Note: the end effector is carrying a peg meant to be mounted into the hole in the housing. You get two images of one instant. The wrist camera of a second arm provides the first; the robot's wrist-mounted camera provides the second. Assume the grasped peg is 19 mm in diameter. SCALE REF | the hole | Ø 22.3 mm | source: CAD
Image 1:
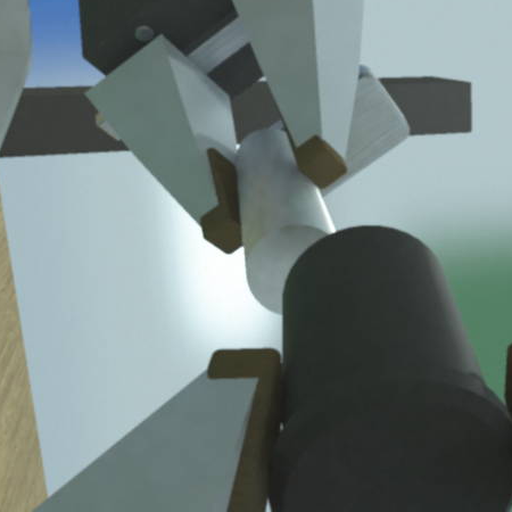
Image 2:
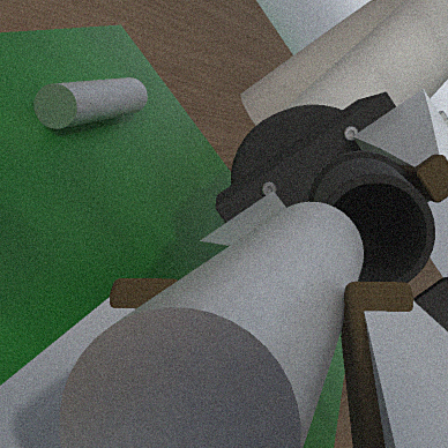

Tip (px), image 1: (297, 271)
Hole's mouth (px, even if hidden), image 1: (366, 298)
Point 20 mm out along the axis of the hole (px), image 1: (356, 241)
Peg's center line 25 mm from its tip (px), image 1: (286, 229)
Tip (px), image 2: (311, 253)
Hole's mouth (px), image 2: (375, 233)
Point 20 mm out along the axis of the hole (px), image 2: (385, 252)
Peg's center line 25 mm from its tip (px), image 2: (292, 279)
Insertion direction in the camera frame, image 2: [-0.05, -0.11, 0.99]
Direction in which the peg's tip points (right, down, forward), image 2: [0.08, -0.06, 1.00]
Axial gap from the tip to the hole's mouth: 27.1 mm
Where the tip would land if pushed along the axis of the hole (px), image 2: (310, 227)
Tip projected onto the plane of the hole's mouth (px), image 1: (299, 351)
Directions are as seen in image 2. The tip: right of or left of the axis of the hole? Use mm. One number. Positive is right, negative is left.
-14.1
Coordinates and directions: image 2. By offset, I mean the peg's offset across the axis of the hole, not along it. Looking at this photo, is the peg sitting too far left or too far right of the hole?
It's sitting too far left.
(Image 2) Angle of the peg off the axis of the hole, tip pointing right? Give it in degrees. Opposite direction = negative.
7
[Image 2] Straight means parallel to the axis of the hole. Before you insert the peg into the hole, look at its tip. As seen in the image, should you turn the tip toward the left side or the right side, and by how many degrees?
The left side, 7 degrees
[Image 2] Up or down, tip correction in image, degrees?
Up 3°
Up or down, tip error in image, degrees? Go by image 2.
Down 3°
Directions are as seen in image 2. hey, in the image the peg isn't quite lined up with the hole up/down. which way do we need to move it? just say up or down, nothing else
down
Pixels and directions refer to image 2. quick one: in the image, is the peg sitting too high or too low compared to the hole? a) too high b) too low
a
